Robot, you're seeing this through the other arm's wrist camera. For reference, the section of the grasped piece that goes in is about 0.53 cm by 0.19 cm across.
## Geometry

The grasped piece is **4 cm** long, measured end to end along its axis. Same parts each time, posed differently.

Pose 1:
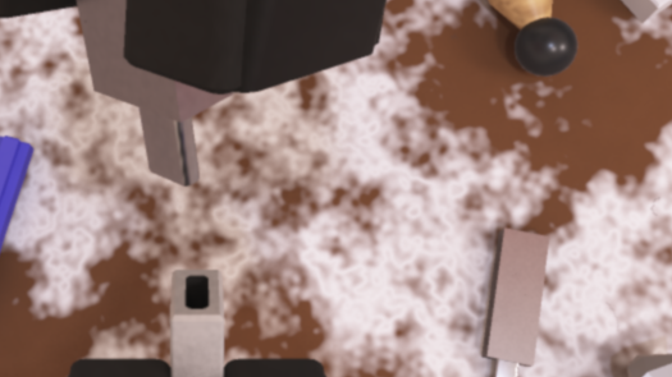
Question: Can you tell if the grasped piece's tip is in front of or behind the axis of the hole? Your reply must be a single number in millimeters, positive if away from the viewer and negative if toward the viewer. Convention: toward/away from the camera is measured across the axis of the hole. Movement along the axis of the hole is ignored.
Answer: 1

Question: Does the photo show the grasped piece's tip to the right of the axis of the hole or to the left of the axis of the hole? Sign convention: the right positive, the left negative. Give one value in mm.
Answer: -2

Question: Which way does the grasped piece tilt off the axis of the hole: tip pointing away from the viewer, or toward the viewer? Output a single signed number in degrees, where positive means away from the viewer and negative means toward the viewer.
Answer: 3.5

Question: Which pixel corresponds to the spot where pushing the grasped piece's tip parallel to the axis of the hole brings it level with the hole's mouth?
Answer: (175, 287)

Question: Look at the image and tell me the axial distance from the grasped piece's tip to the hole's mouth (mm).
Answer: 12

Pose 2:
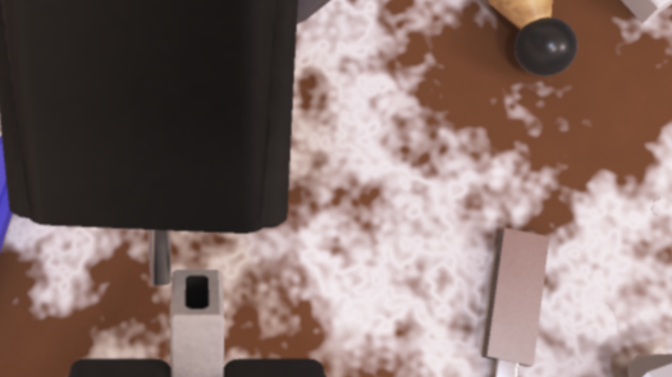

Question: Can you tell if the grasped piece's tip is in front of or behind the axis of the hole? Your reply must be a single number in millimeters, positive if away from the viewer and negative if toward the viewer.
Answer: 3

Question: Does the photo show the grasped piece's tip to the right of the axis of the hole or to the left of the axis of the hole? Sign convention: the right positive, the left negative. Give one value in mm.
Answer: -4

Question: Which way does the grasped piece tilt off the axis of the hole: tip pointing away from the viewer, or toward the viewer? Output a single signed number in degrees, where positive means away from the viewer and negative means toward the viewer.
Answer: 0.0

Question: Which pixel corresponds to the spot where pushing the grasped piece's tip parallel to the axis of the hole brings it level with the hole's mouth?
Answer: (159, 272)

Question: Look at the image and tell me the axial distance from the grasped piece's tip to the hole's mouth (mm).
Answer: 0

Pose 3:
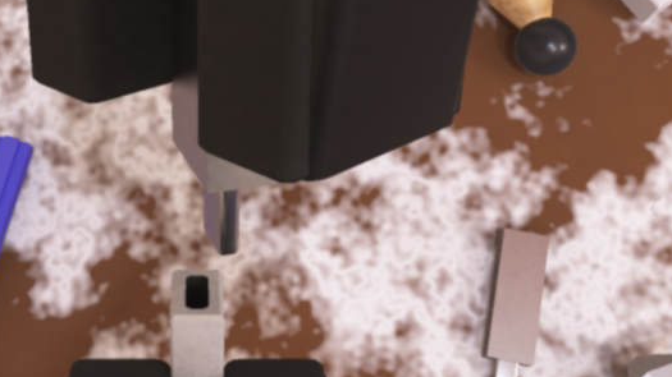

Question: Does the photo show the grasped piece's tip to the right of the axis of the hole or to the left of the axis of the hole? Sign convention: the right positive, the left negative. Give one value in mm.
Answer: 2

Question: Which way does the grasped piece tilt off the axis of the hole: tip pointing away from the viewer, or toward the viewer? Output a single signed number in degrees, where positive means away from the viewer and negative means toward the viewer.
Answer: 0.0

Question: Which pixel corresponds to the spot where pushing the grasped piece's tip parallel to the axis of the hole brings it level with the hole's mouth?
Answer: (220, 291)

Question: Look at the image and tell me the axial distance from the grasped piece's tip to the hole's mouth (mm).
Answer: 5

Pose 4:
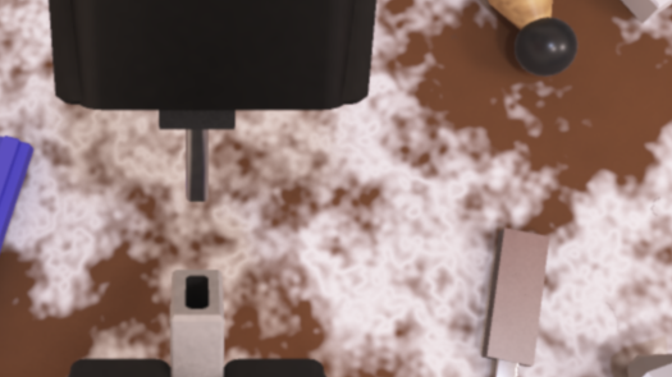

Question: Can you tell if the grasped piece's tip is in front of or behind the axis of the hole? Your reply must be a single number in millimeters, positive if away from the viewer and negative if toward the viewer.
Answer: 0

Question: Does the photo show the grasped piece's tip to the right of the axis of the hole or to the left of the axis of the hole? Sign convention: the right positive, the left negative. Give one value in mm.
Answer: 0

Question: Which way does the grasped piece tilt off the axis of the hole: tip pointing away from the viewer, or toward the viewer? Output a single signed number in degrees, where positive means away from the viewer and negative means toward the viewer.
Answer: 0.0

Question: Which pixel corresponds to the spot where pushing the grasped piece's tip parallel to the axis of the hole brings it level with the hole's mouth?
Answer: (197, 291)

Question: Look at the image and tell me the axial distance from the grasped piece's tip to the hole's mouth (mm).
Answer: 11

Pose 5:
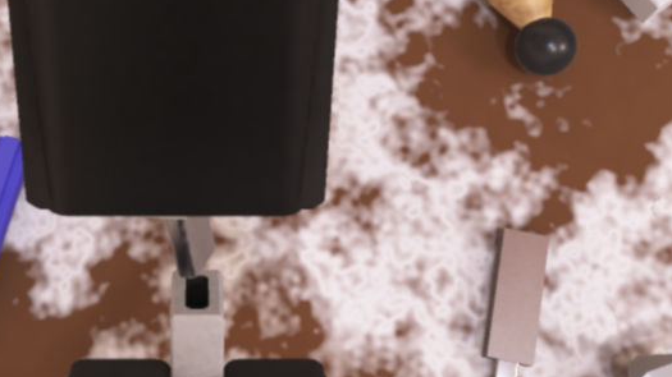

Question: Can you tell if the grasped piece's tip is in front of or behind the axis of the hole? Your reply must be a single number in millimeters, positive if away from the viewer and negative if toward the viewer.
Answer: 0

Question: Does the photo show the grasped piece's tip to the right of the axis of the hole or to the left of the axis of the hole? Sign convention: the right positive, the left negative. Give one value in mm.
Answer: 0

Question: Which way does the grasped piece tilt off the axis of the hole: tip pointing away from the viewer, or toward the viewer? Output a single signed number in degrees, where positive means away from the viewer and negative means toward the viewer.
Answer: 0.1

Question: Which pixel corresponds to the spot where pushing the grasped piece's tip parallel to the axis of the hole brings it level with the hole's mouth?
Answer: (197, 291)

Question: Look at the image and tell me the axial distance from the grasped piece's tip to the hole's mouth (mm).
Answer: 3

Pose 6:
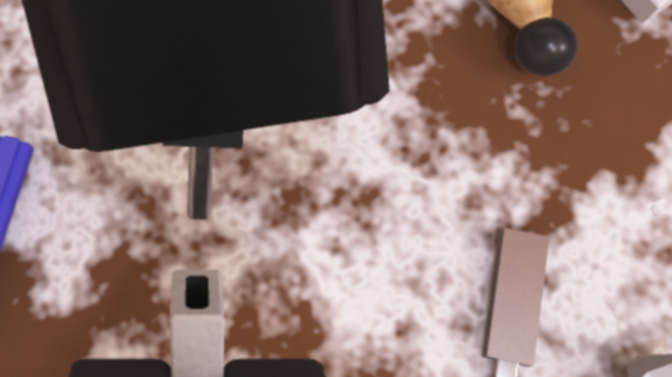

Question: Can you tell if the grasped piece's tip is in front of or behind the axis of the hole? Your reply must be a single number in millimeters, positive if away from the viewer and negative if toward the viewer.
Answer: -3

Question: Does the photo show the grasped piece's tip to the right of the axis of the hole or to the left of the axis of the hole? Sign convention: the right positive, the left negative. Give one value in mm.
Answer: 0

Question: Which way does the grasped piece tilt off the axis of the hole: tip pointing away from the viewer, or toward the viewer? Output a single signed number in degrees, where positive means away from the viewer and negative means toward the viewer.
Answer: 1.2

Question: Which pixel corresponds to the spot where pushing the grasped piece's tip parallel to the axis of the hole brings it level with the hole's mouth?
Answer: (198, 313)

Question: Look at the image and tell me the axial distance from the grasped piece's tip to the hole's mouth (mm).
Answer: 11

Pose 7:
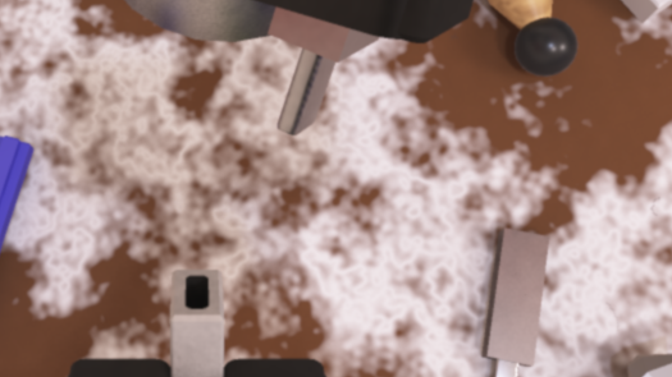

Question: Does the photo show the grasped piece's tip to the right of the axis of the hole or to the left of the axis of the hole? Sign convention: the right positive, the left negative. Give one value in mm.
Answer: 8

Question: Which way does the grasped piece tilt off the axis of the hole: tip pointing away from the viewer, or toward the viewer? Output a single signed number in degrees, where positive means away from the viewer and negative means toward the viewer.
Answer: -1.0

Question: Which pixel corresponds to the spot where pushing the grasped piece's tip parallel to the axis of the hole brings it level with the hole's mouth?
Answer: (286, 293)

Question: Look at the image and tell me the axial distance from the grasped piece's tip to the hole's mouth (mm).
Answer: 17

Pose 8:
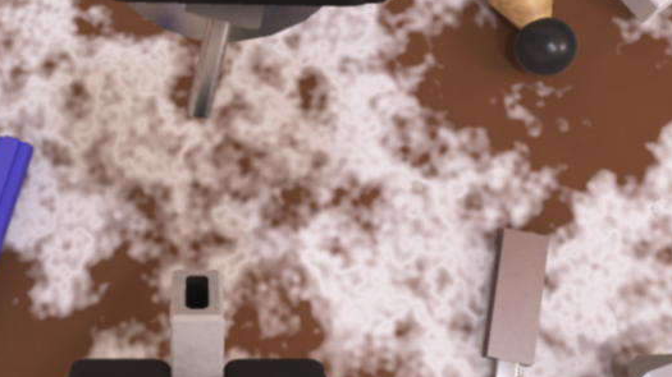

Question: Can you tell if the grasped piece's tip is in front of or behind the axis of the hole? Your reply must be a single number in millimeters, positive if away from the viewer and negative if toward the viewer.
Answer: 0

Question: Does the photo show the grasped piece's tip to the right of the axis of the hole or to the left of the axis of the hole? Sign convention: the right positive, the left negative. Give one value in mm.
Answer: 0

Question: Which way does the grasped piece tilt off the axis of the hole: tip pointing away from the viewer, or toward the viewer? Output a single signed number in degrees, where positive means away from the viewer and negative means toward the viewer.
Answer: -17.2

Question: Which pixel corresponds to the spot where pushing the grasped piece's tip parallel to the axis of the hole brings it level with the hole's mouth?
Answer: (197, 291)

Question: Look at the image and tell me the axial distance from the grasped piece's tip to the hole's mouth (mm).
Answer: 18
